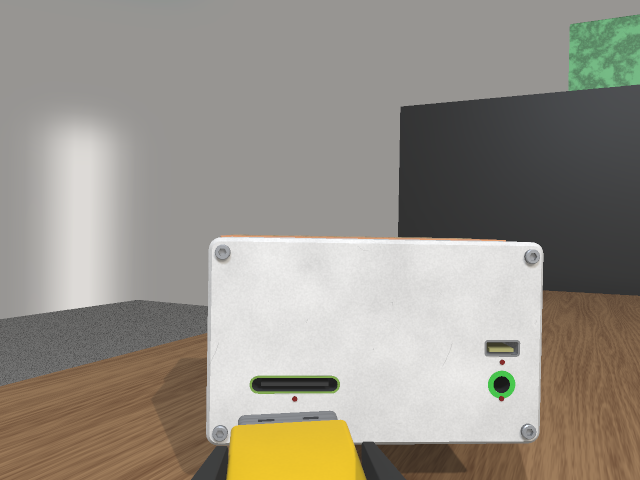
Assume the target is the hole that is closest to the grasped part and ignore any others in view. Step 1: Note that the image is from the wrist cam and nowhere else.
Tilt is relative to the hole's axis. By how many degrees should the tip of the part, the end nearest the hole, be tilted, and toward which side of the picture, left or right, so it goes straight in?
3° to the right

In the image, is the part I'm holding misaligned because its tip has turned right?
No

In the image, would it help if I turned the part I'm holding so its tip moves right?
Yes

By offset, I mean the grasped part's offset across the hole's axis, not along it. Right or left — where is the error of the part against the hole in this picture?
Left

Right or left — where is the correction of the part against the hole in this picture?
Right

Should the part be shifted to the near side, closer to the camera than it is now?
Yes

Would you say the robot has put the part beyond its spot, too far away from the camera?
Yes

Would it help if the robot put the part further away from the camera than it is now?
No

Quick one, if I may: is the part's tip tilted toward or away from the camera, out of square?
Toward
